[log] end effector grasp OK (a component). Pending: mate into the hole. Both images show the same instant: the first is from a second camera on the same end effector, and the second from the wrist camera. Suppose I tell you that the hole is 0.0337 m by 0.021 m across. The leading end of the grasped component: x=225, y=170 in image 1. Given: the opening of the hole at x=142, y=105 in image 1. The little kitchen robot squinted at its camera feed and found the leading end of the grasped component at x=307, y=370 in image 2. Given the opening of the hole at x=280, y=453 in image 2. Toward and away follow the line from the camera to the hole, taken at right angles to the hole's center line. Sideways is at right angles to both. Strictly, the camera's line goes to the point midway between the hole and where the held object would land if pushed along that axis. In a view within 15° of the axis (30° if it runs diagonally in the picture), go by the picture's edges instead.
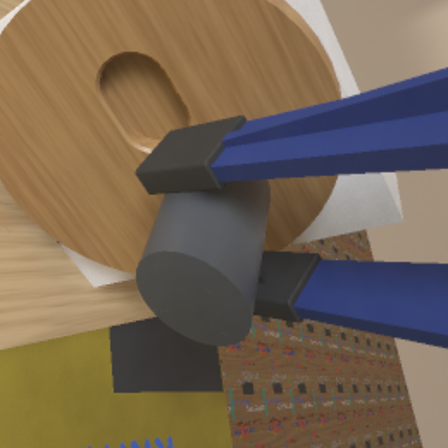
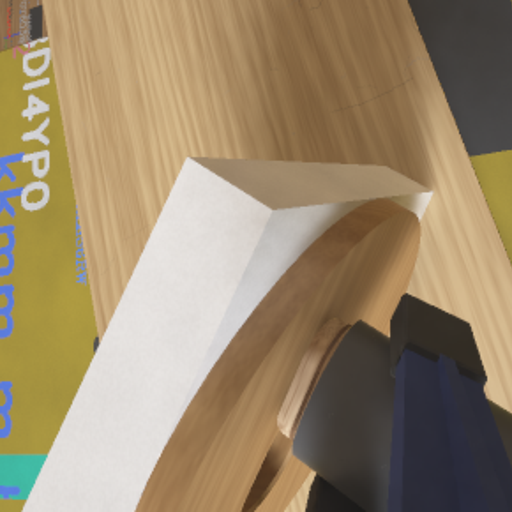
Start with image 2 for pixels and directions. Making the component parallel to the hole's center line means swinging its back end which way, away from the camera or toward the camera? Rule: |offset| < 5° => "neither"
neither
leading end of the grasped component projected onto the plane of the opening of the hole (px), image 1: x=226, y=168
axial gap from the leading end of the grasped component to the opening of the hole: 0.8 mm
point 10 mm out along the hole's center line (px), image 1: x=134, y=122
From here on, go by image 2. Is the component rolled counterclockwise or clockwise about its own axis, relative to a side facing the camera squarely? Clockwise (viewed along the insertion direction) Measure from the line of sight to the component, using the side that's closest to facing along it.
counterclockwise
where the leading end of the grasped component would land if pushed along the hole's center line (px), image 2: x=305, y=368
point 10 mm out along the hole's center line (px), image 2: x=309, y=477
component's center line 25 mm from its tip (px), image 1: x=212, y=223
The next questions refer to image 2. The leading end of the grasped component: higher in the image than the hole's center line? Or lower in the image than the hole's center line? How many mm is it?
18.2 mm higher
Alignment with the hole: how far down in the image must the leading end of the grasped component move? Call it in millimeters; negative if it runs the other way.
18.2
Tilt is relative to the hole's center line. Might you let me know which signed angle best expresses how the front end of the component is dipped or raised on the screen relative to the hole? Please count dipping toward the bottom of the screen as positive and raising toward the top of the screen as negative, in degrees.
+2°
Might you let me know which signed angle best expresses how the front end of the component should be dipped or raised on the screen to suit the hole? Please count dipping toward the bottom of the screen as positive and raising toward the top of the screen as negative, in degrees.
-2°
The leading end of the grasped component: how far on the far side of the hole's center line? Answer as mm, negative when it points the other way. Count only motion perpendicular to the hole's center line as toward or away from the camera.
-27.3
